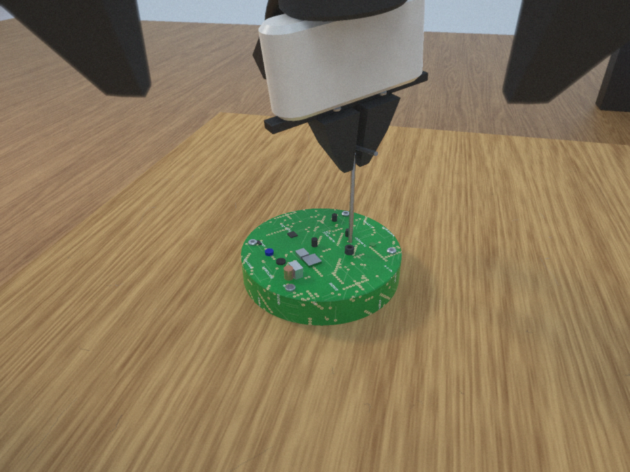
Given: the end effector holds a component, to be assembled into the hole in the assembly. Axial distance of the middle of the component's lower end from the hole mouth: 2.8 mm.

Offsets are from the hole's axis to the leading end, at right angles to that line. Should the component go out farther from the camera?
No

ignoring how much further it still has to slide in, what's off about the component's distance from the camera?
it's too far

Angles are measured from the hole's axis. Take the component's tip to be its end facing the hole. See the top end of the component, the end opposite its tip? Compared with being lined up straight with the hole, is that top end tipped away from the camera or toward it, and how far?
Away from the camera, 11 degrees.

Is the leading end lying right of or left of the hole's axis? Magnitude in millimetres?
Right, 0.4 mm

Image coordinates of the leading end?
(350, 242)

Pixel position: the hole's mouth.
(349, 247)

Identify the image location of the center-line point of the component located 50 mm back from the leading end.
(352, 176)

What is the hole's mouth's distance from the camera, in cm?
34.9 cm

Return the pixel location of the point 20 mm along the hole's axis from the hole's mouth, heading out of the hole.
(350, 224)

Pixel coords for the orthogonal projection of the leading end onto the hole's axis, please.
(349, 244)

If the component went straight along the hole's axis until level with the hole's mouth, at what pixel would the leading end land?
(350, 245)
